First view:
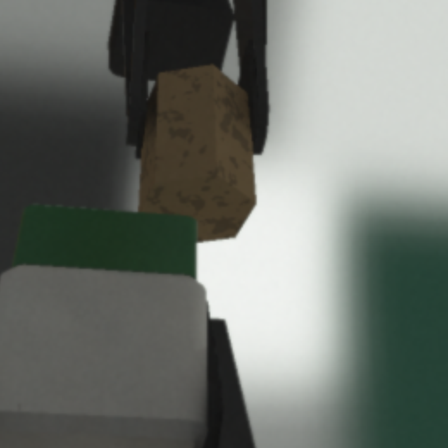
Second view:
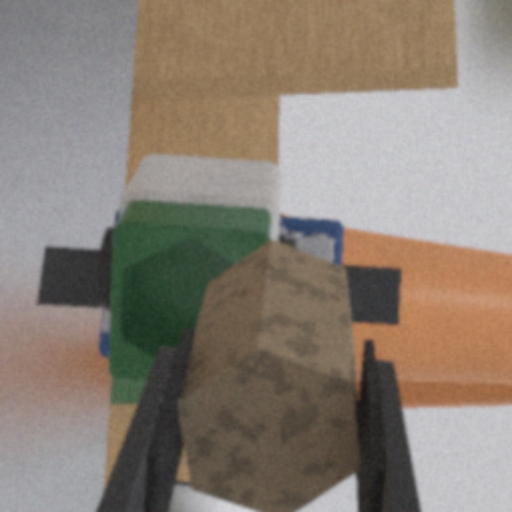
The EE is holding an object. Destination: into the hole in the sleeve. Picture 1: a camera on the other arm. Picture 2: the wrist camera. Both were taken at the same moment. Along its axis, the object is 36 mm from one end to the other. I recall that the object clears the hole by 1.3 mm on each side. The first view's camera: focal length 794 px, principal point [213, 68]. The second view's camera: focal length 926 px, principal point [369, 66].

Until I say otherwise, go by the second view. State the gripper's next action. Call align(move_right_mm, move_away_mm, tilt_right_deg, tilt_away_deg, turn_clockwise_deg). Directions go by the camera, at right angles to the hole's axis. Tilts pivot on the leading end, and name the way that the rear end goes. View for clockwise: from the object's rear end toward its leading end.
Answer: align(-17.7, 15.4, 1, 0, 11)
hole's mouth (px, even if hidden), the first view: [107, 264]
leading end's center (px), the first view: [196, 211]
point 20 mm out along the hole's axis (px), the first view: [115, 183]
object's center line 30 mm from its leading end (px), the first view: [195, 117]
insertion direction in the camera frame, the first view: [0.01, 0.68, -0.73]
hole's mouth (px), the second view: [187, 307]
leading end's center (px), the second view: [281, 311]
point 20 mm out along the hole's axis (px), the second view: [173, 360]
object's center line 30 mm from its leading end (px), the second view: [272, 412]
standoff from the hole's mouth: 24.5 mm
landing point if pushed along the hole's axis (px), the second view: [285, 252]
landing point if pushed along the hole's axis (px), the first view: [196, 307]
